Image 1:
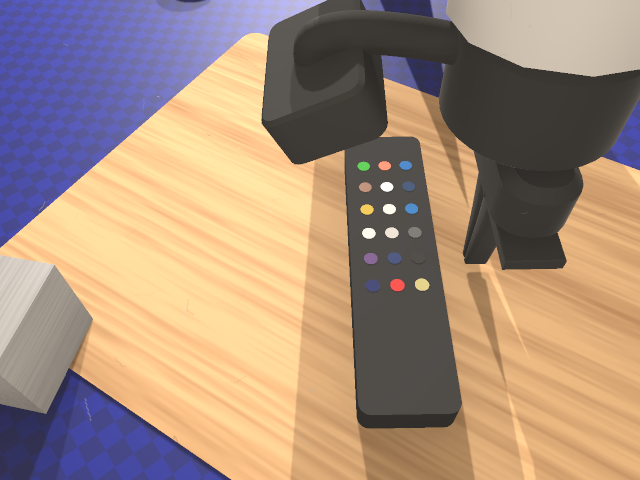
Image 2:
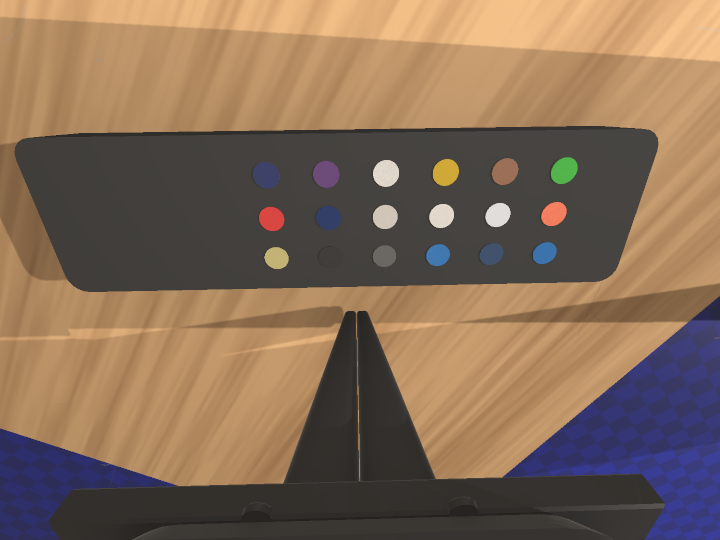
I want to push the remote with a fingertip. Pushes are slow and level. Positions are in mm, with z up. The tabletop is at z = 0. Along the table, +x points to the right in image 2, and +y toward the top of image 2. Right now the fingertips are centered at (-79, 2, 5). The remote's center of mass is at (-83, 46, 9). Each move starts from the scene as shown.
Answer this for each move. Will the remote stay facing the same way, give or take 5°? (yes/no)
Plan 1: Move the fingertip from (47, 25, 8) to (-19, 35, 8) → yes
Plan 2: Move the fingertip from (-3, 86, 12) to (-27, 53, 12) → no
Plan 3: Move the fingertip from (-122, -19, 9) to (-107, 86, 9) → no
